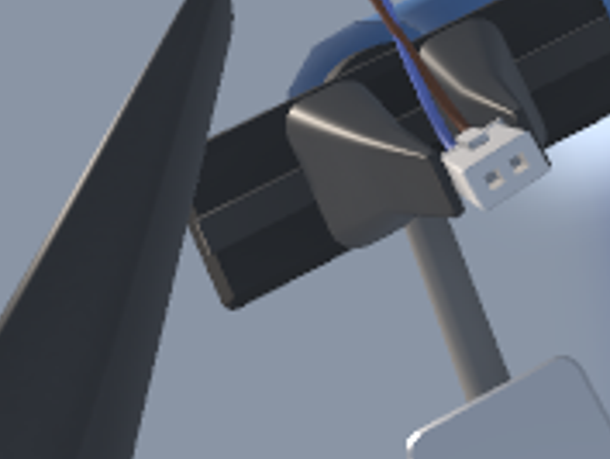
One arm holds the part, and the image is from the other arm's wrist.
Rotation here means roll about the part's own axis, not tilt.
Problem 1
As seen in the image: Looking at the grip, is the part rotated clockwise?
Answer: No
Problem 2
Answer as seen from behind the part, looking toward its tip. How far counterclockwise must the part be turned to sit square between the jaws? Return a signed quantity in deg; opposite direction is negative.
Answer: 5
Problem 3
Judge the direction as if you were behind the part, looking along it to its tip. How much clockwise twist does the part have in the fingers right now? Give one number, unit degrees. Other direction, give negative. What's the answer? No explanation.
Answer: 5
